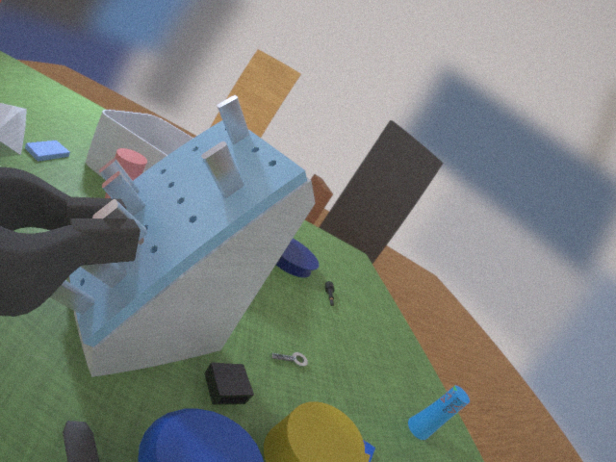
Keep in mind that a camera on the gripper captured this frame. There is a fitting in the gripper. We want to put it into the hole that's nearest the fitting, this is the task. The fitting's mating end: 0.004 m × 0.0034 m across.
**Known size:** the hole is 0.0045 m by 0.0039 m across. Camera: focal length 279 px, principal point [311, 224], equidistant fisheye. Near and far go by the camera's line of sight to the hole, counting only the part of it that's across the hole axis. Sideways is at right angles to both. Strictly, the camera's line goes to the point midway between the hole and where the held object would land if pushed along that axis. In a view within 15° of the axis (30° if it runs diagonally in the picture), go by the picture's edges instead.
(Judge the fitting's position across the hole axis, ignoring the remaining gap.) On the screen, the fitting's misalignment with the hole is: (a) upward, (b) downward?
(b) downward

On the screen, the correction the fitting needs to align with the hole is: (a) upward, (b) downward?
(a) upward

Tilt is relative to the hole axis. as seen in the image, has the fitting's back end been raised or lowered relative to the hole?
it's been lowered.

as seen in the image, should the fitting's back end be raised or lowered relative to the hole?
it should be raised.

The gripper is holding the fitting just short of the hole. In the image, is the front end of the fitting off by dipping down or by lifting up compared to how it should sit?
up

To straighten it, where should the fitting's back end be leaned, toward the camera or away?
It should be leaned away from the camera.
